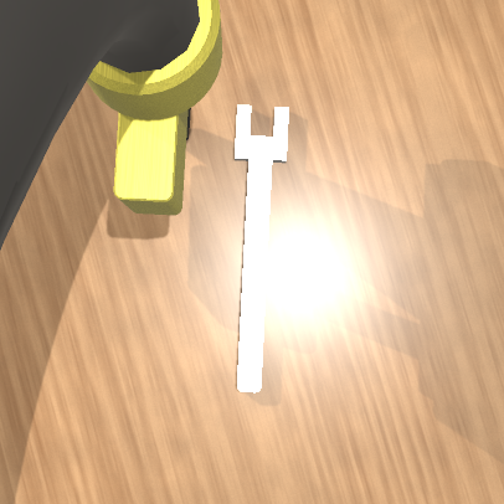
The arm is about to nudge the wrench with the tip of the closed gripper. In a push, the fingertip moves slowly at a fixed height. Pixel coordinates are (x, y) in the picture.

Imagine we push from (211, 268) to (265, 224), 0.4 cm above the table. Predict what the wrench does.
It slides along with almost no turn.
